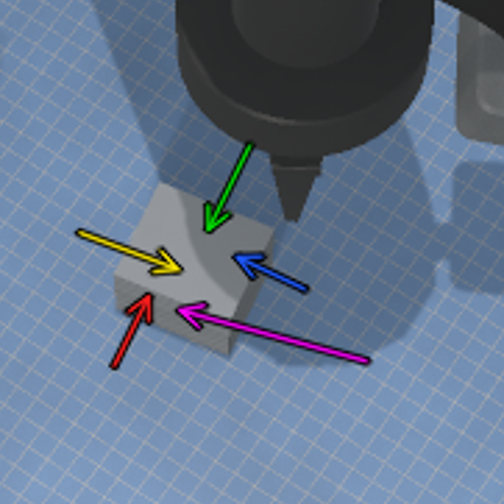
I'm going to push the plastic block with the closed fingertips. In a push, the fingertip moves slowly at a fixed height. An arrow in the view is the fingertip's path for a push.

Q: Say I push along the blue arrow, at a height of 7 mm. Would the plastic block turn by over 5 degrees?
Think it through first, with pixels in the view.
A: The push goes from (305, 289) to (237, 257).
In the view, it goes mostly left.
The center of mass is at (194, 269). Projected to the push's height, it's at (194, 278).
The push's line passes above the center of mass.
Pushing left, above the center of mass, turns it counterclockwise.
Answer: Yes.
